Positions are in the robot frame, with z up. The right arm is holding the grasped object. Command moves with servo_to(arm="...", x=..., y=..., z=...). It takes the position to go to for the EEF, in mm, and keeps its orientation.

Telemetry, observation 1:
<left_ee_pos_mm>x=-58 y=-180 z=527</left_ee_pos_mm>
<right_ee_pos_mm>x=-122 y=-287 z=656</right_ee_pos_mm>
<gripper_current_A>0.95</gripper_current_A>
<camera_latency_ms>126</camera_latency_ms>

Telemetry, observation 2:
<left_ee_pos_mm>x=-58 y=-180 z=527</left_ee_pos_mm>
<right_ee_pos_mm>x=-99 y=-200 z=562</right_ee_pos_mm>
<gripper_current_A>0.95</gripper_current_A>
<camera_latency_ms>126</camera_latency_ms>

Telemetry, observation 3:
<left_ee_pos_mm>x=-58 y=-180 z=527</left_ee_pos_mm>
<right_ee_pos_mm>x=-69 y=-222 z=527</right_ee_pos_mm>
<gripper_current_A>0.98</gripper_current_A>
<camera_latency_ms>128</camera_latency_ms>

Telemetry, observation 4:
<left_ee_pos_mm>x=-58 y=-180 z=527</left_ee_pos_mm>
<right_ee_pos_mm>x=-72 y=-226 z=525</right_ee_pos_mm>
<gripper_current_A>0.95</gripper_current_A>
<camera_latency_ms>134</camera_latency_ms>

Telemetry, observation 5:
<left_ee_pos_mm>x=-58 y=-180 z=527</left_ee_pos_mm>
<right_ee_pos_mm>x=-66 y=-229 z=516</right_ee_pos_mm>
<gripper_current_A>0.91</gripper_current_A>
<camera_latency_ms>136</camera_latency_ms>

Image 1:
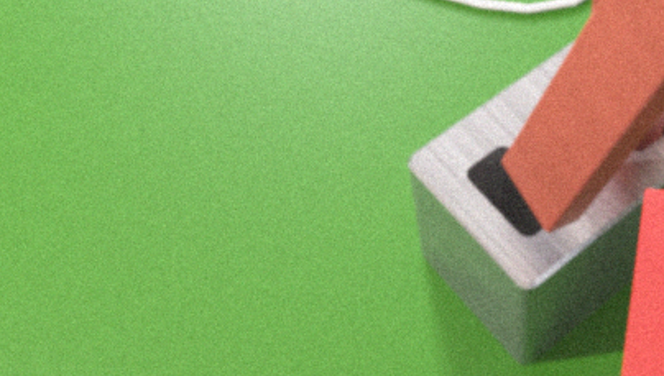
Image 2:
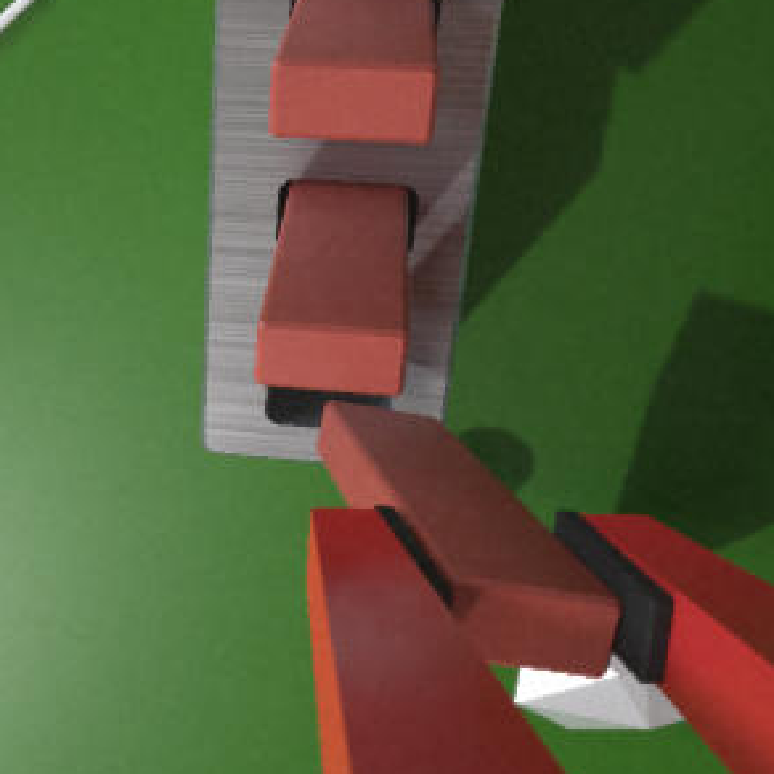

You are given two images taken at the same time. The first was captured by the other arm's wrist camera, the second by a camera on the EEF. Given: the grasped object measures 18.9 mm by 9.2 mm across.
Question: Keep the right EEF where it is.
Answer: servo_to(arm="right", x=-66, y=-229, z=516)

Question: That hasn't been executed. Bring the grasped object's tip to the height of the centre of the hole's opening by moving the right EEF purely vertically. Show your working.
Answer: Now at x=-66 y=-229 z=516
Move by x=0 y=0 z=-11
x: -66 + 0 = -66
y: -229 + 0 = -229
z: 516 - 11 = 505
Answer: servo_to(arm="right", x=-66, y=-229, z=505)
